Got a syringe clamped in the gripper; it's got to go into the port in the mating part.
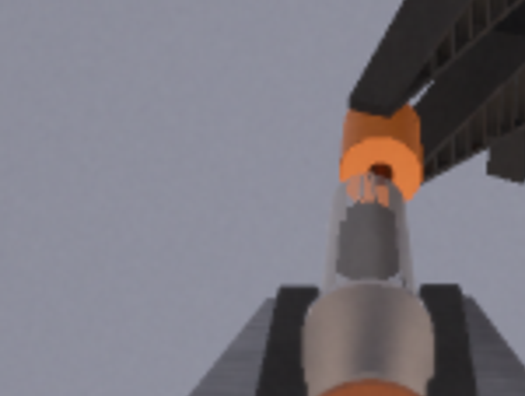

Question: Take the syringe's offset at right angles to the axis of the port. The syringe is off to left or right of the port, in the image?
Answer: Left
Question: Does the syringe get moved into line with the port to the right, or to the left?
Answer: right
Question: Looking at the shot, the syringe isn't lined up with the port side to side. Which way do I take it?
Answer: Right
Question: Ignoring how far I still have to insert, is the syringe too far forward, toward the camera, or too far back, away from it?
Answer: It's too far forward.
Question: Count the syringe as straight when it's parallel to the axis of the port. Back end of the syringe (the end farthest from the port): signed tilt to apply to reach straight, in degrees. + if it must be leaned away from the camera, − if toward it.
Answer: 12°
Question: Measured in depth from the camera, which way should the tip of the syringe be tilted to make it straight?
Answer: Toward the camera
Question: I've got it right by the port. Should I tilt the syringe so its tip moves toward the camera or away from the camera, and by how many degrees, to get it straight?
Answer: Tip toward the camera, 12°
